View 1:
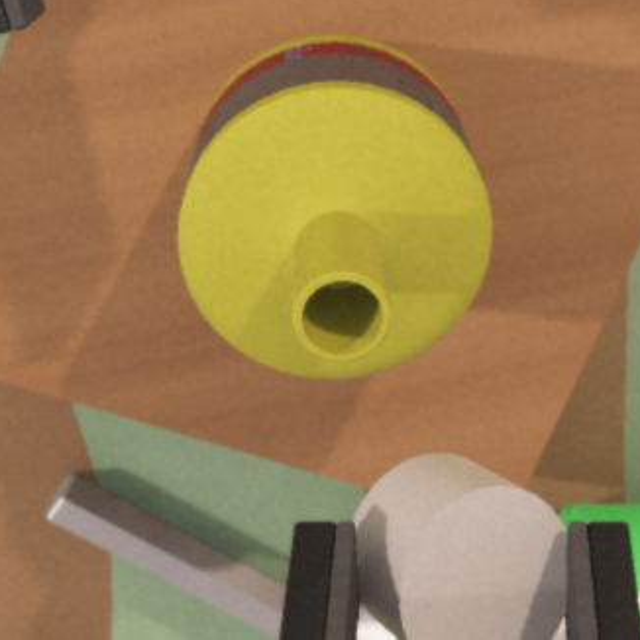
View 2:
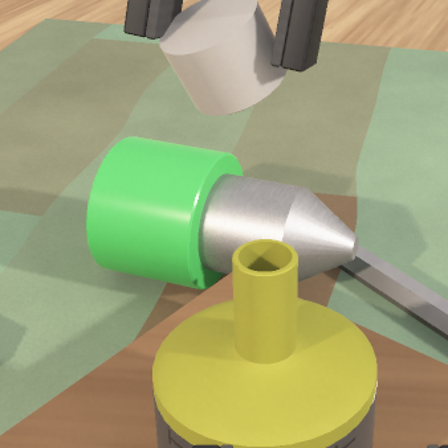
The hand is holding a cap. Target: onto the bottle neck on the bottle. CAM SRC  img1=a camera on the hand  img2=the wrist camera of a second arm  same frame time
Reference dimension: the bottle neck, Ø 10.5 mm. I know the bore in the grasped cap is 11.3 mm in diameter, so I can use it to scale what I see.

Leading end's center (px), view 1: (429, 541)
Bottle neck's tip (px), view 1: (342, 317)
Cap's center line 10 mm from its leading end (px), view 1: (478, 577)
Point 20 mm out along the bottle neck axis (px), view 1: (348, 414)
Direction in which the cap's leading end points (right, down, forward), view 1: [-0.44, 0.01, 0.90]
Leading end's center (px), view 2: (241, 83)
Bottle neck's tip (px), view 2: (265, 256)
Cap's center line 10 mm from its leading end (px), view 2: (213, 32)
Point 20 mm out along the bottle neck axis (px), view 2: (264, 144)
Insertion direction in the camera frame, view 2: [-0.03, 0.88, 0.47]
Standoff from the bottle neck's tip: 24.7 mm
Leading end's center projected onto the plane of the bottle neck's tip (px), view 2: (243, 216)
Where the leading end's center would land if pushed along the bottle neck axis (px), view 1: (408, 404)
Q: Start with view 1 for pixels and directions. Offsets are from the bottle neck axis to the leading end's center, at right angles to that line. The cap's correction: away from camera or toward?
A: Toward the camera.
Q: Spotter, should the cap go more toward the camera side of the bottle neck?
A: Yes
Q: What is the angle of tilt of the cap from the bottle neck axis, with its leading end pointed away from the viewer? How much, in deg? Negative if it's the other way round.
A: +15
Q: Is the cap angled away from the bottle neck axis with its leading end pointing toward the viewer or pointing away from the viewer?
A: Away
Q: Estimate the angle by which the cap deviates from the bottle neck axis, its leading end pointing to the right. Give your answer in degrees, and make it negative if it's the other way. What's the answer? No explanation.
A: -21
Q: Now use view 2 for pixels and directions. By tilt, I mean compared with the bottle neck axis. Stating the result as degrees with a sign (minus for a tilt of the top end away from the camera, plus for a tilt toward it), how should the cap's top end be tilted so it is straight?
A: -10°
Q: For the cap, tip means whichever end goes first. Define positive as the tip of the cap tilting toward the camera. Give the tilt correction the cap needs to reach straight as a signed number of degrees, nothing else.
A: 10
